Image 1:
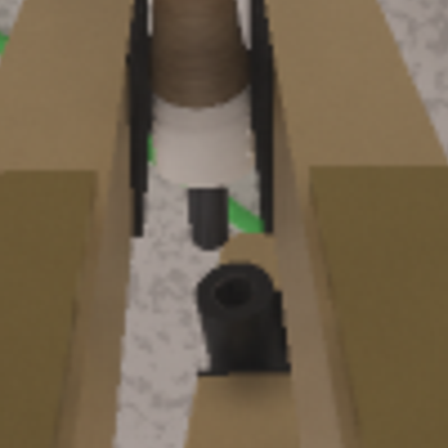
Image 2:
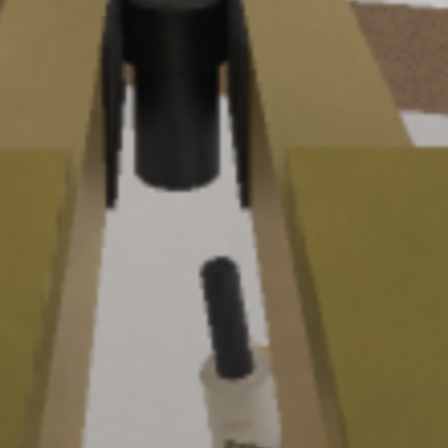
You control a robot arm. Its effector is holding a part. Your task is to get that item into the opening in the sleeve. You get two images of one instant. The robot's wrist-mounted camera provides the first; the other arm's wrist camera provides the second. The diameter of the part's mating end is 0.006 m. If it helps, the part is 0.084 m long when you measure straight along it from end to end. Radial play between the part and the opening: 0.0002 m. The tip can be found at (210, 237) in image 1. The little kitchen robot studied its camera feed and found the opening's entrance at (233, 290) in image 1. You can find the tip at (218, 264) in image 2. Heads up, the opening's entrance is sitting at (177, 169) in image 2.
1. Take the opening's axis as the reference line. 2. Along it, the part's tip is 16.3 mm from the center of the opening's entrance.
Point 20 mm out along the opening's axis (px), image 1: (213, 191)
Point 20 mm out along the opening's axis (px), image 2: (178, 287)
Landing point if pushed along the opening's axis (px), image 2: (217, 168)
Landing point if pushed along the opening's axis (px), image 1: (227, 319)
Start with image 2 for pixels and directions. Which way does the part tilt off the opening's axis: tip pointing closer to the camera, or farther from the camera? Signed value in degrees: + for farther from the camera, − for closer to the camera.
8
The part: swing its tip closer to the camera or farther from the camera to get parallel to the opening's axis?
Closer
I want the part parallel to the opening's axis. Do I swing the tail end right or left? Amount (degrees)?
Left, 9 degrees
